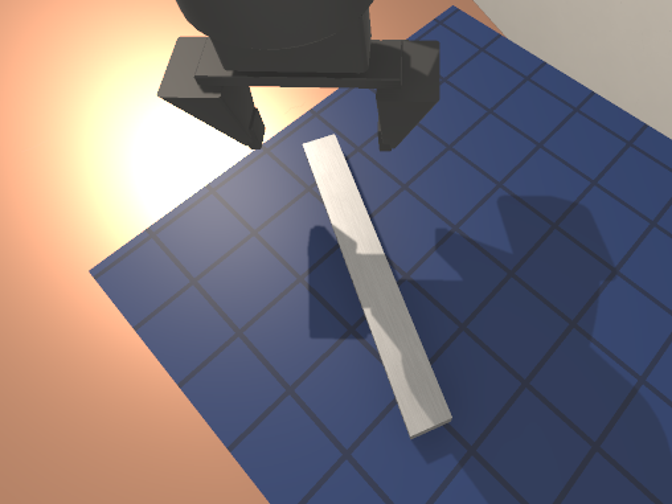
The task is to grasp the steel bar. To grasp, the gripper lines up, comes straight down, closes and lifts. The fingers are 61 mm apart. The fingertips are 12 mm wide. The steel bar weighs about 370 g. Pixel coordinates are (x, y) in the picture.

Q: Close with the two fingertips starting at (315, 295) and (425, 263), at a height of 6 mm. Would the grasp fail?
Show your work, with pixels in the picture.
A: Way in: clear.
The fingers overlap it by 7 mm from their tips.
Width at the pads: 21 mm
Once gripped, the pads press on it head-on.
Weight: about 370 g
Center of mass: (367, 266), 8 mm horizontally from the middle of where it's gripped
The pads can hold that.
Answer: No.
